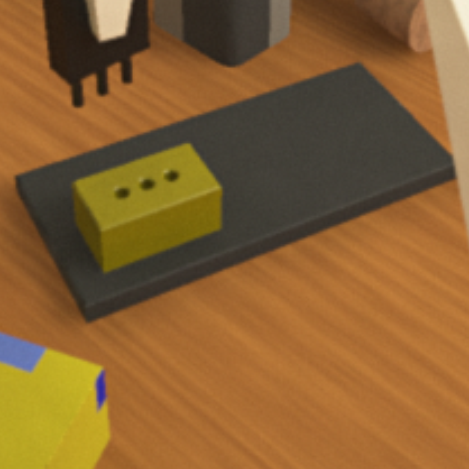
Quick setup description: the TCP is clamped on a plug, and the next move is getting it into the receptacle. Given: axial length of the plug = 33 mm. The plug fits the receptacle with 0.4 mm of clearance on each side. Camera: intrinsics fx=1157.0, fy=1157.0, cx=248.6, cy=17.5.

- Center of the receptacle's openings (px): (146, 183)
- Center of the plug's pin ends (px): (102, 92)
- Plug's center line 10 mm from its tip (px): (99, 46)
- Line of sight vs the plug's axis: 51°
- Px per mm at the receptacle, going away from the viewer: 3.7
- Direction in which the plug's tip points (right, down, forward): [-0.02, 0.81, 0.58]
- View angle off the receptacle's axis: 46°
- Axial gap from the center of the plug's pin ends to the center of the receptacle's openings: 25.1 mm
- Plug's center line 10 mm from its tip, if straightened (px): (99, 46)
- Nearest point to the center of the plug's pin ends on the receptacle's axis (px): (141, 79)
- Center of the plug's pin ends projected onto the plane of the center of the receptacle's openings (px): (110, 197)

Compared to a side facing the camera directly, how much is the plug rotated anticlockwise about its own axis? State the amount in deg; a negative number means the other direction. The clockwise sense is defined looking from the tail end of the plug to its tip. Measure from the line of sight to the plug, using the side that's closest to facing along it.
+32

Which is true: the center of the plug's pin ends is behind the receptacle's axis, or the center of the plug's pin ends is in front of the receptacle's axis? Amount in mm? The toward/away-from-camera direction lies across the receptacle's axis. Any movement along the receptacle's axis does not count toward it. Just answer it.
3.0 mm in front

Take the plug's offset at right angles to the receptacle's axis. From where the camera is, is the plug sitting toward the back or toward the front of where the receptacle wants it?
front

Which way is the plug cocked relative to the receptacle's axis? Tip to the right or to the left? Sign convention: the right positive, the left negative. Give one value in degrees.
0

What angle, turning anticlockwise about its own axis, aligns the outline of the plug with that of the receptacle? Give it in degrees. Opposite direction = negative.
-12

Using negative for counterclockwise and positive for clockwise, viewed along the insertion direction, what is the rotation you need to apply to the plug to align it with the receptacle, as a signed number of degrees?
+12°

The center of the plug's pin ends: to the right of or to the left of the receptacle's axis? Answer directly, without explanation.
Left

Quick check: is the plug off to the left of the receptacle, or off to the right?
It's off to the left.
